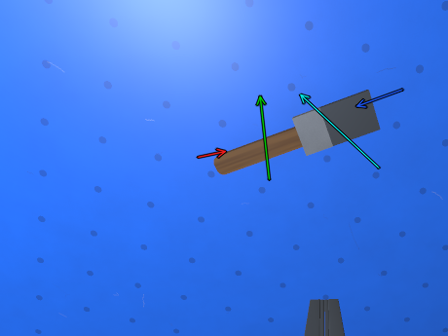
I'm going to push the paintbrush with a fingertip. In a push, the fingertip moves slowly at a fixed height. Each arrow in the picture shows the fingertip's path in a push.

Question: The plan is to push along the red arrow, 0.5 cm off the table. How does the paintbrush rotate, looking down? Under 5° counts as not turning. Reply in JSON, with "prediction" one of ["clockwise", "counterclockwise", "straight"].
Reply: {"prediction": "straight"}
